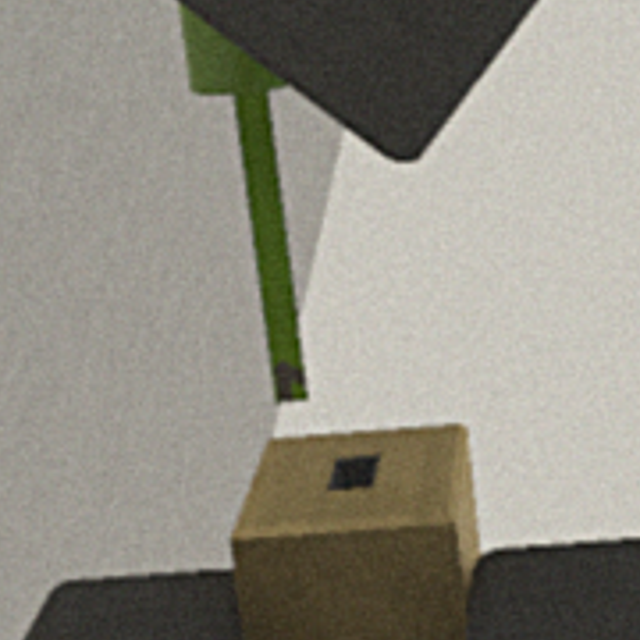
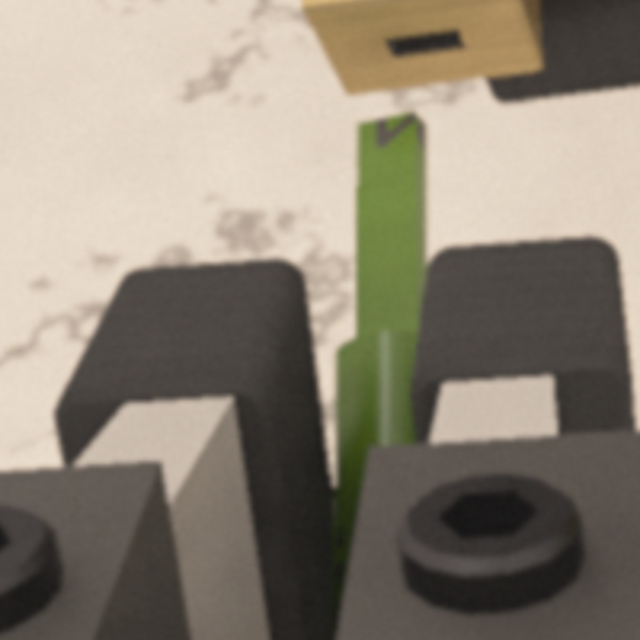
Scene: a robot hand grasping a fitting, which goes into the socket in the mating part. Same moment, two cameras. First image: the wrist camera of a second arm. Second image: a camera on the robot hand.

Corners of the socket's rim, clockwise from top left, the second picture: (387, 40), (456, 30), (462, 47), (395, 56)
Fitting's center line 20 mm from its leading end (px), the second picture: (391, 434)
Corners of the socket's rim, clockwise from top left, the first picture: (339, 458), (377, 455), (370, 486), (330, 489)

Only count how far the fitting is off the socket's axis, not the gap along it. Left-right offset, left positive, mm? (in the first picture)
2.5 mm

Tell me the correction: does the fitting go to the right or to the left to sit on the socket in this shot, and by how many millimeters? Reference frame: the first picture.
To the right, 2.5 millimeters
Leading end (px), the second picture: (391, 122)
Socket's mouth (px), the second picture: (425, 43)
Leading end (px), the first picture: (290, 391)

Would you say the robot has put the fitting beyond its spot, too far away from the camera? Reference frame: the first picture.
Yes

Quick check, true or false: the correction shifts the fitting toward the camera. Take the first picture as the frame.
True
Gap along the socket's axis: 0.33 cm
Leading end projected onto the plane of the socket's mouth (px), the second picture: (390, 75)
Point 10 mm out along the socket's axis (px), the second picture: (429, 191)
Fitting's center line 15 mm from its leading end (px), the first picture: (248, 81)
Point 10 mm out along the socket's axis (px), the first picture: (329, 269)
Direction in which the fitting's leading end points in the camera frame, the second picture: [-0.02, -0.89, 0.46]
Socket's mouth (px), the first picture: (354, 472)

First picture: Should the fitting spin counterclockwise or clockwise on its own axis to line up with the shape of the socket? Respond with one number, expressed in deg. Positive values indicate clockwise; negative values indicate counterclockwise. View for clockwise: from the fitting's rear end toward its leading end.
+10
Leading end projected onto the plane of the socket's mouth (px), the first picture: (299, 455)

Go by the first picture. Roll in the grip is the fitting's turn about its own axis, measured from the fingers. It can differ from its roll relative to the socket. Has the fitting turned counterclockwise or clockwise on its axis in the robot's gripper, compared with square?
Counterclockwise

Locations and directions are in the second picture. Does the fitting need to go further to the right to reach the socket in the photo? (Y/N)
Y

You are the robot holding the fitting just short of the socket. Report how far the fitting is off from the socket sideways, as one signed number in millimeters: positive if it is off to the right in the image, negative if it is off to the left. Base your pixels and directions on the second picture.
-2.1 mm

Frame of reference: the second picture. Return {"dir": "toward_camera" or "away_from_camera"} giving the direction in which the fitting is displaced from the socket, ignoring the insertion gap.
{"dir": "away_from_camera"}

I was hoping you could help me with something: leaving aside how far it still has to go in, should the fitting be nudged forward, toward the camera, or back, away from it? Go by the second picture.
forward
